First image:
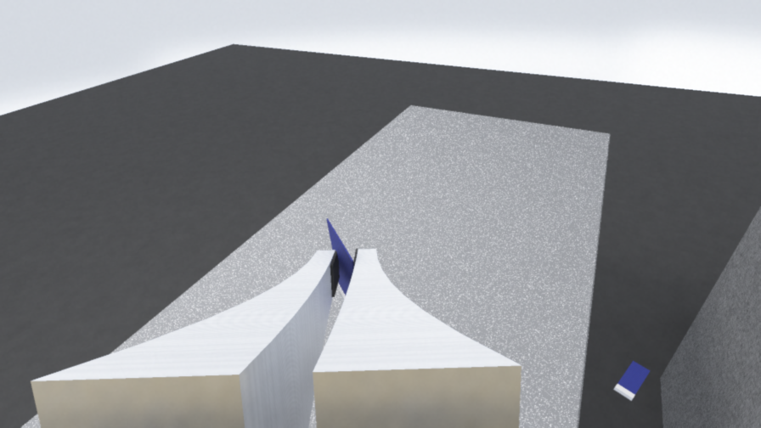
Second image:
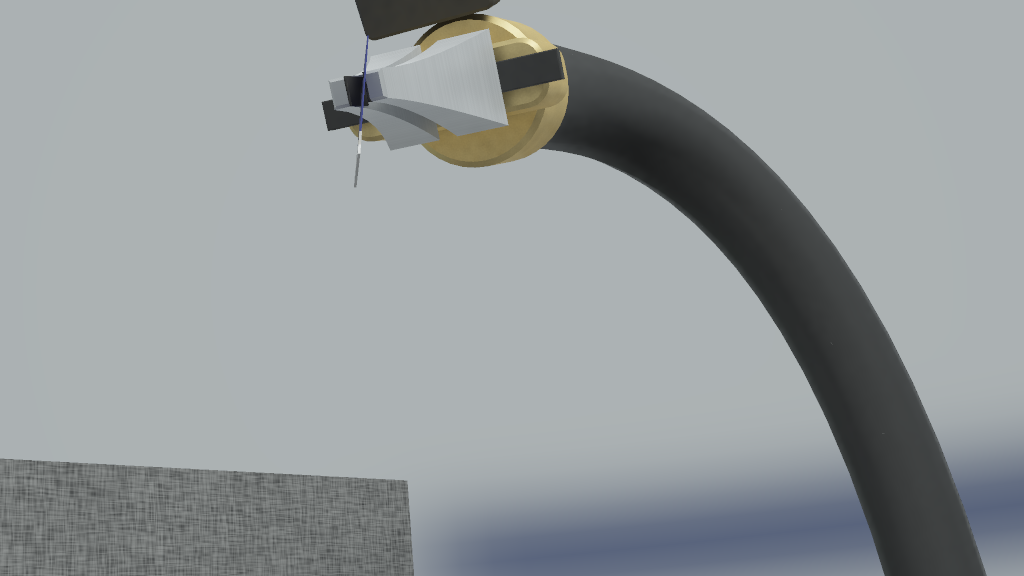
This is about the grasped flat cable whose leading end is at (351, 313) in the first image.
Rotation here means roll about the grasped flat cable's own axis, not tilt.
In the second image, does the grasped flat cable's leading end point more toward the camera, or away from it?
toward
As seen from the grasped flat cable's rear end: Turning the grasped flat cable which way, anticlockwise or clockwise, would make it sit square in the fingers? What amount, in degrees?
clockwise, 28°
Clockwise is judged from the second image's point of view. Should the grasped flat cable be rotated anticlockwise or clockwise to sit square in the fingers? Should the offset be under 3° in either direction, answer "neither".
anticlockwise
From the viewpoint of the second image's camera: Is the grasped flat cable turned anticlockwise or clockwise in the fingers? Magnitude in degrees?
clockwise, 28°
